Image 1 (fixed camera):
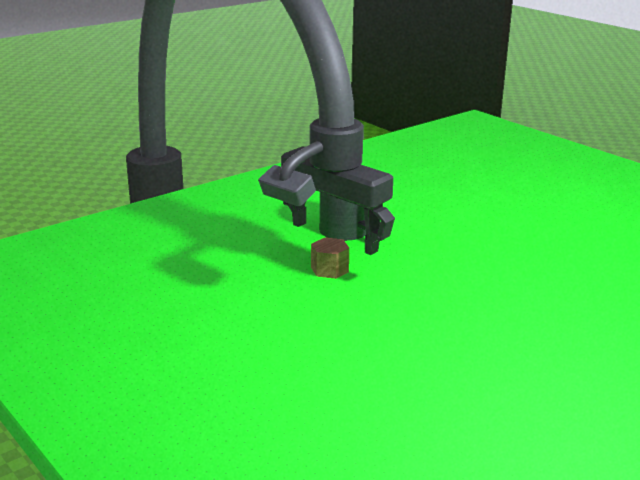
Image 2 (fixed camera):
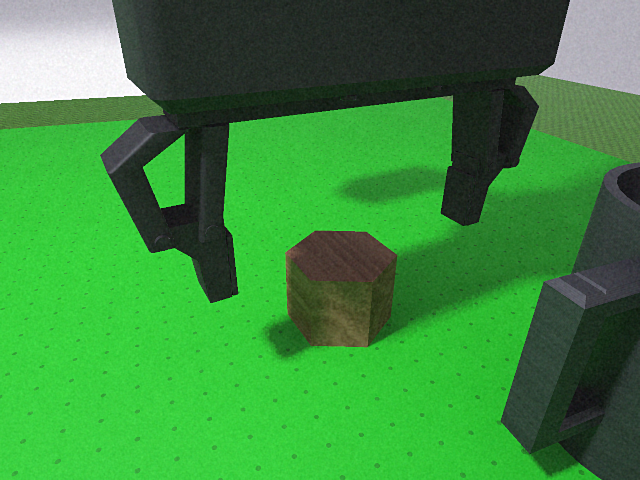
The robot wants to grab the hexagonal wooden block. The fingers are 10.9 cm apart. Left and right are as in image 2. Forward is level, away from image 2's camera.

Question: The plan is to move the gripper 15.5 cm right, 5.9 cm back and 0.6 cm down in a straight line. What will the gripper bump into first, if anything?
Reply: The mug
